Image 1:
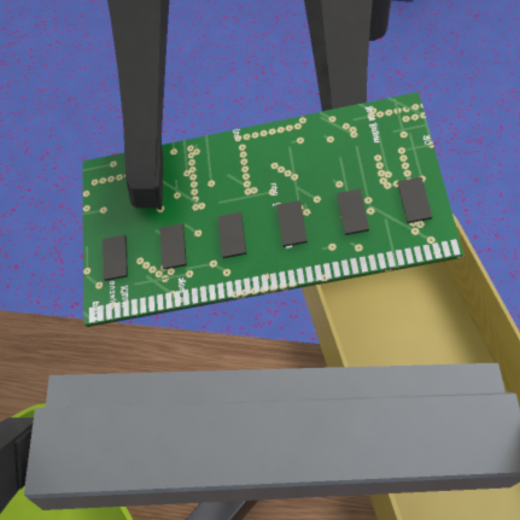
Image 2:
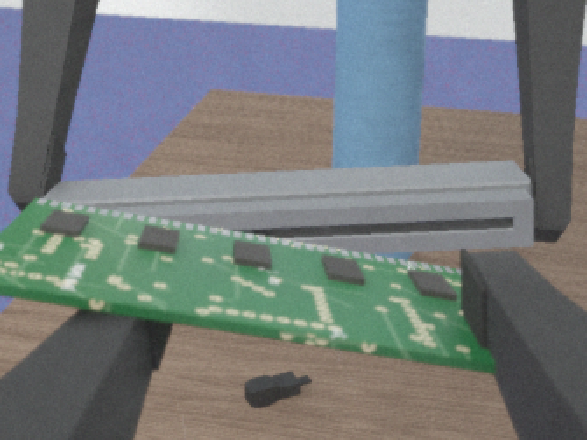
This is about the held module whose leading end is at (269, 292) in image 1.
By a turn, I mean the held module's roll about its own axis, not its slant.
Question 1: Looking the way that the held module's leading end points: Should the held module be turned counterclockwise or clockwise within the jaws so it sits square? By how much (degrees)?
Counterclockwise, 13°
